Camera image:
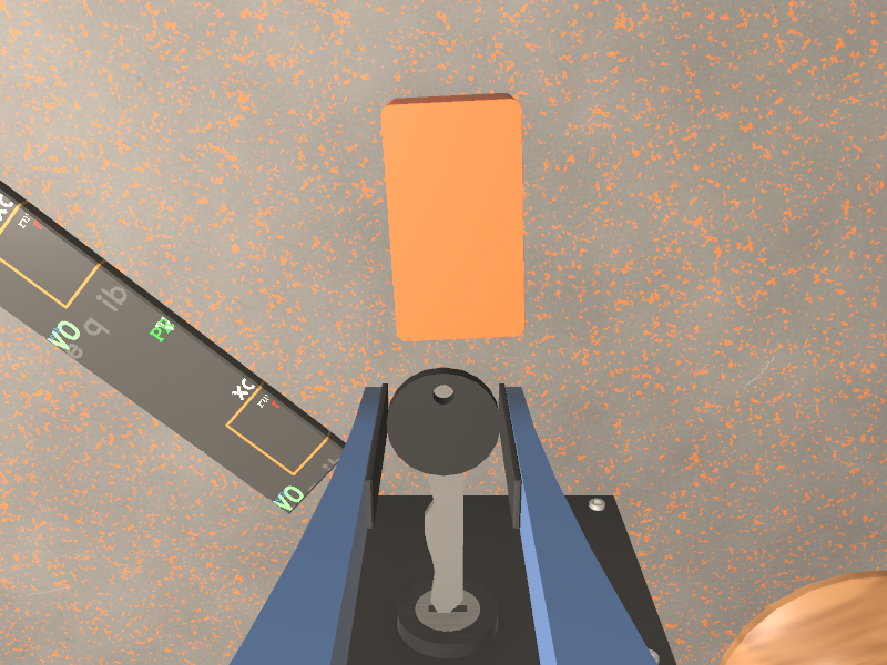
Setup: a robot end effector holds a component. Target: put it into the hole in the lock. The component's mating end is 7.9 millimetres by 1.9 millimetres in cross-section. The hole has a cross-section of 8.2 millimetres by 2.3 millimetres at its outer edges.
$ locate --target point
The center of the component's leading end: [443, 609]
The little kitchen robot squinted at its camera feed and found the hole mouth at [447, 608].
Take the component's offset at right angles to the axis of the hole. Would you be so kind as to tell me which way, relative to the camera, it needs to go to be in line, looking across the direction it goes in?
Away from the camera
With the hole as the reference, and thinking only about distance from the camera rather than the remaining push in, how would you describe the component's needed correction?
Further from the camera
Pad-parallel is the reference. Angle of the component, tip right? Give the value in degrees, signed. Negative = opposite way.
0.0
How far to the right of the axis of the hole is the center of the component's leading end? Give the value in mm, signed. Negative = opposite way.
-1
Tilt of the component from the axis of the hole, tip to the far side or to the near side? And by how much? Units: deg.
0.0 degrees
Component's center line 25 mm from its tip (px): [443, 506]
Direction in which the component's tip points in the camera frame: [0.00, 0.94, 0.35]
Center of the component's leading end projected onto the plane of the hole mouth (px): [443, 617]
